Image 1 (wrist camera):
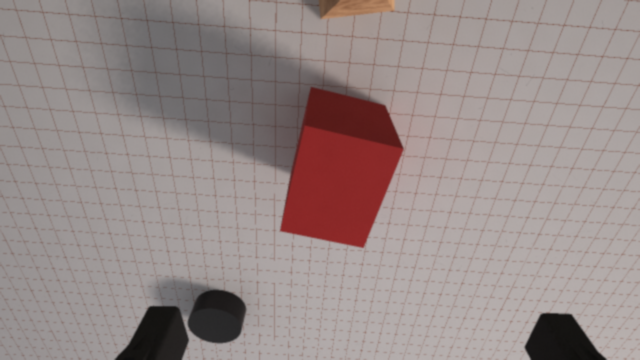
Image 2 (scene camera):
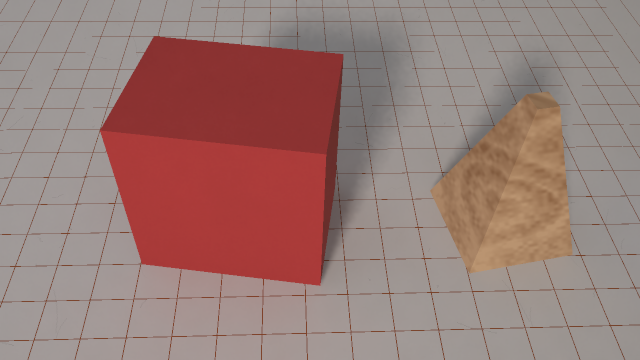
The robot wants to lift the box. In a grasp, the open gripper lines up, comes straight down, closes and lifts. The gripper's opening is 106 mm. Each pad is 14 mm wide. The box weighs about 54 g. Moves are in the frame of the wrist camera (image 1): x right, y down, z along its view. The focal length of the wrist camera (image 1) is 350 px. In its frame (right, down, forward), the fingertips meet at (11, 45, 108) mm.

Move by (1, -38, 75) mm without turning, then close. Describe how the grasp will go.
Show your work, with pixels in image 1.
Open fingertips: (241, 192) and (445, 195)
Their height above the table: 68 mm
Way in: clear.
Between the pads: nothing. They close 2 mm short of it.
Answer: The fingers miss it, and close on air.
